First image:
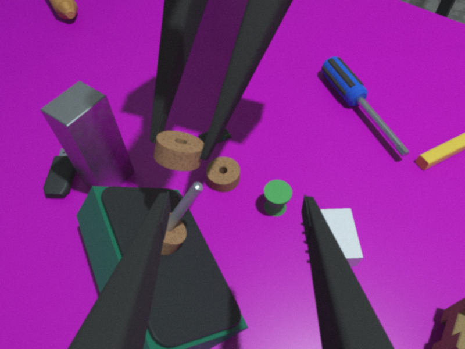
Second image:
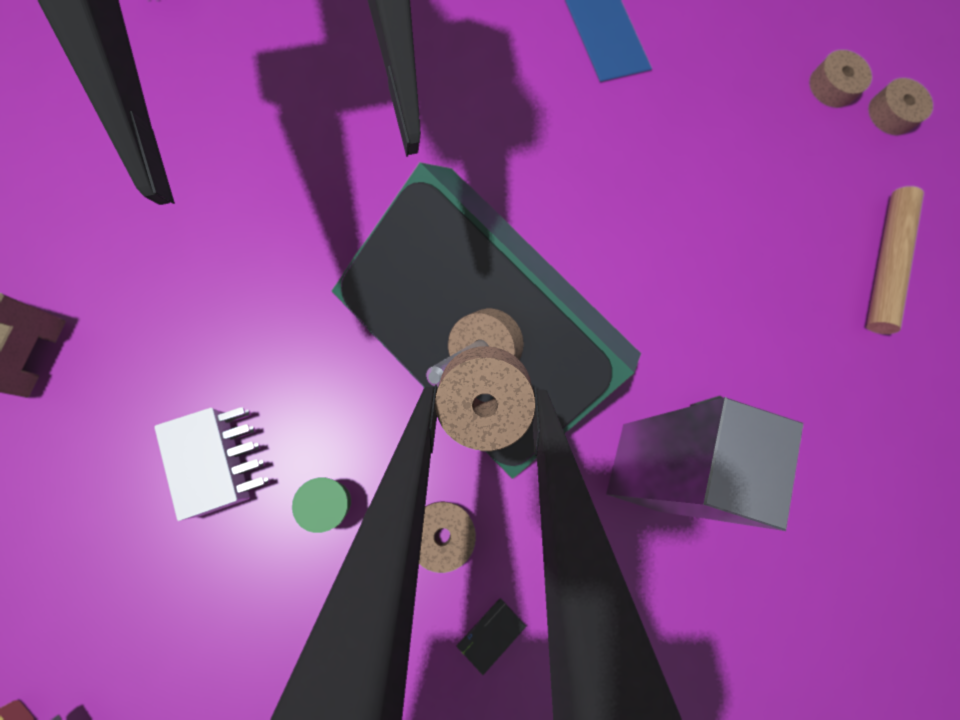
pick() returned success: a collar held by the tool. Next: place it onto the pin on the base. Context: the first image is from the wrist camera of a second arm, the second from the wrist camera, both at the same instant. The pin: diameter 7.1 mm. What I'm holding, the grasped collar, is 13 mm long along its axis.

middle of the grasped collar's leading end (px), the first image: (177, 159)
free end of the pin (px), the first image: (199, 184)
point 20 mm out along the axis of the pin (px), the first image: (216, 162)
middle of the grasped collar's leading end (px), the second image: (485, 390)
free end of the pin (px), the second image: (433, 377)
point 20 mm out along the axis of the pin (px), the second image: (404, 396)
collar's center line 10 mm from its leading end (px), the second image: (485, 402)
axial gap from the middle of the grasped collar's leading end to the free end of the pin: 5.2 mm
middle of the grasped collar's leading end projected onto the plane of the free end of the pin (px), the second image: (491, 385)
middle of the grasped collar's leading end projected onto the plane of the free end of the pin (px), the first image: (173, 165)
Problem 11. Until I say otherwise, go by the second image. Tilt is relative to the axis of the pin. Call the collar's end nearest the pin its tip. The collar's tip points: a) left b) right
a
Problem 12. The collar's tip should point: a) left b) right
b
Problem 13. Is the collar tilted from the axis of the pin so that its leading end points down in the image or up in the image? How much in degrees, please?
1 deg up
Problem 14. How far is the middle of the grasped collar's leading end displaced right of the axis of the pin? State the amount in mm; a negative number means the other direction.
20.6
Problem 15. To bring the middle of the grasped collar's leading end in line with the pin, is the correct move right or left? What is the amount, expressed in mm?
20.6 mm left
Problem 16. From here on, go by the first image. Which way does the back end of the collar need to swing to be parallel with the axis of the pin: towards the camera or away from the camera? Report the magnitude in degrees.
2 deg towards
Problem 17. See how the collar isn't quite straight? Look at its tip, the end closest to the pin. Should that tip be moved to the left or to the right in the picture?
Left
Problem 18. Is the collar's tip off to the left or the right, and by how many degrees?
The right, 20°
